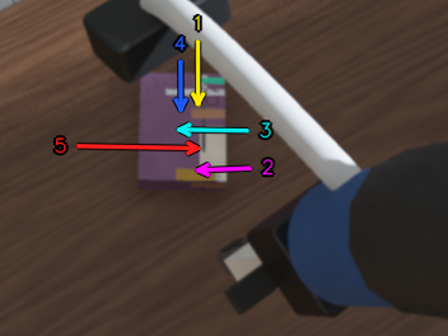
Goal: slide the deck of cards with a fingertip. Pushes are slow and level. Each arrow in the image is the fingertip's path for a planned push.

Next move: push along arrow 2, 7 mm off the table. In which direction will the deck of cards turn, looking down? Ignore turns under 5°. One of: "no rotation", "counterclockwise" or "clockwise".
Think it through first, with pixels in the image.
The push goes from [249, 168] to [198, 170].
In the image, it goes mostly left.
The center of mass is at [182, 130].
The push's line passes below the center of mass.
Pushing left, below the center of mass, turns it clockwise.
Answer: clockwise
